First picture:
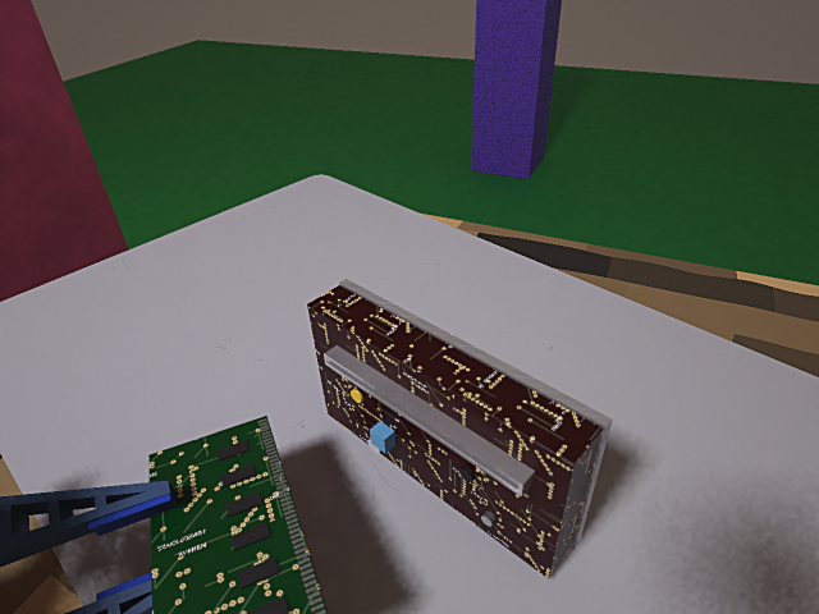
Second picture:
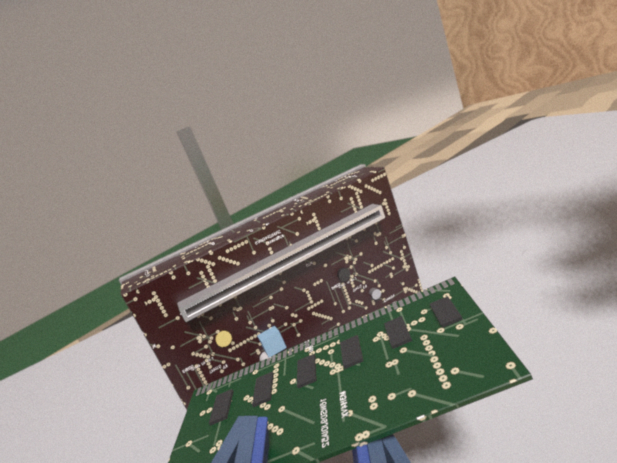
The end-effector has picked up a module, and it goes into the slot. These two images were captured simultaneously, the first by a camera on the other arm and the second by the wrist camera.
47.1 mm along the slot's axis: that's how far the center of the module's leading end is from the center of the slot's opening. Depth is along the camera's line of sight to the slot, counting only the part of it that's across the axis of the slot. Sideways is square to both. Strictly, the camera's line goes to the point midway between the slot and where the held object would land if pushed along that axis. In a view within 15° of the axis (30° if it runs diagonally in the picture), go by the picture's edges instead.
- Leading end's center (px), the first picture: (292, 498)
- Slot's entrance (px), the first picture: (410, 416)
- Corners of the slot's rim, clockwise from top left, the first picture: (328, 359), (515, 483), (514, 488), (329, 364)
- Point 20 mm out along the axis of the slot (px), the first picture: (371, 449)
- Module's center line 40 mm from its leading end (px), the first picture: (170, 544)
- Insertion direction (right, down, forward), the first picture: [0.67, -0.46, 0.57]
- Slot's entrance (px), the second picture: (290, 259)
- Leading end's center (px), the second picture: (319, 337)
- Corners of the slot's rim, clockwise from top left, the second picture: (187, 308), (377, 211), (379, 216), (190, 315)
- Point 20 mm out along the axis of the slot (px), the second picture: (308, 271)
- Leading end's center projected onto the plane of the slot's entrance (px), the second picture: (273, 294)
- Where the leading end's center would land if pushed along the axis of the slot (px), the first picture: (388, 418)
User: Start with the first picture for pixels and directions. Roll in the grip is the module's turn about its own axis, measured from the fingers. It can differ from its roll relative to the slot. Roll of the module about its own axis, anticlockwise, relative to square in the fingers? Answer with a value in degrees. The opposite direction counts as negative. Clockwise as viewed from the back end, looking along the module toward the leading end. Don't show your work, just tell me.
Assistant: 26
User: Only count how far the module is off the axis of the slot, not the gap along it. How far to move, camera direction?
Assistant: 15 mm toward the camera.
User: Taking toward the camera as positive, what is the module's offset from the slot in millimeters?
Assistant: -15 mm
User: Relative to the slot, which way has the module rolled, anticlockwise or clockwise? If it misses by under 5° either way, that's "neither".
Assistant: Anticlockwise
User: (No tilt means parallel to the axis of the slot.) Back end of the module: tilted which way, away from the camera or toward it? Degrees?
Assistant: Away from the camera, 14°
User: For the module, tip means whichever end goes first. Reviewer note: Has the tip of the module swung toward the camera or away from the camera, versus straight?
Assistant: The tip has swung 14° toward the camera.
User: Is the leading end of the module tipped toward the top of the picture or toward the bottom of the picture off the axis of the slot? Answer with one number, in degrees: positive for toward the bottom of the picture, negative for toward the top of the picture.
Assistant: 20
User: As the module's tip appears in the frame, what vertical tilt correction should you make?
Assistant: Tip tilted up
